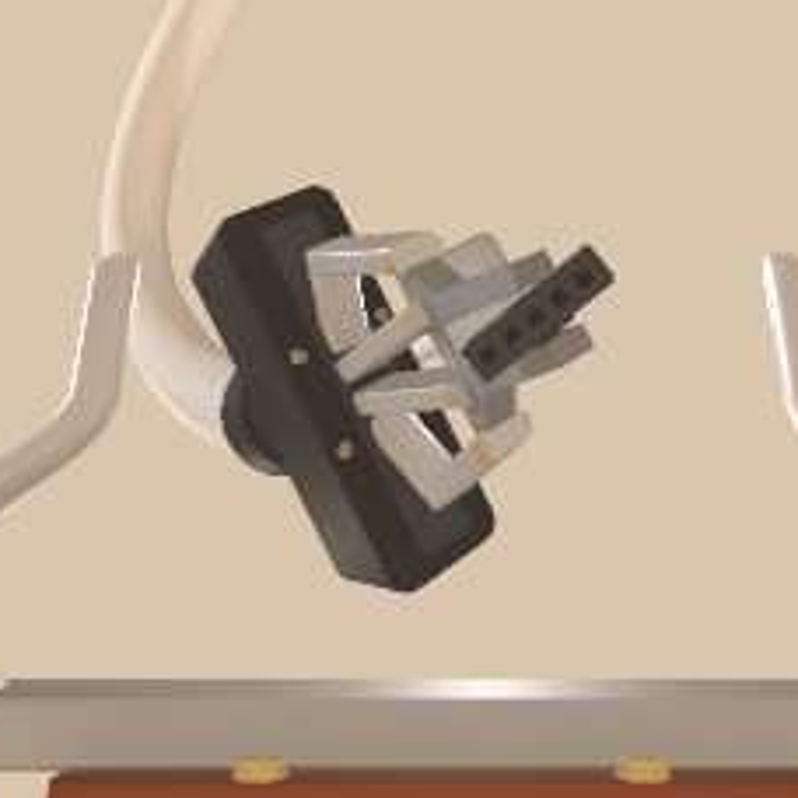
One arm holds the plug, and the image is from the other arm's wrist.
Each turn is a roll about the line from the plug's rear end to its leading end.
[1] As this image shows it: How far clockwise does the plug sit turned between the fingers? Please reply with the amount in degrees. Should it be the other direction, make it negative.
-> -13
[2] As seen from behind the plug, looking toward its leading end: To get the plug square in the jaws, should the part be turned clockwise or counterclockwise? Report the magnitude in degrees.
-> Counterclockwise, 13 degrees
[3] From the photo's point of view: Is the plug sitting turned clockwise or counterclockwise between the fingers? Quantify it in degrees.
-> Counterclockwise, 13 degrees
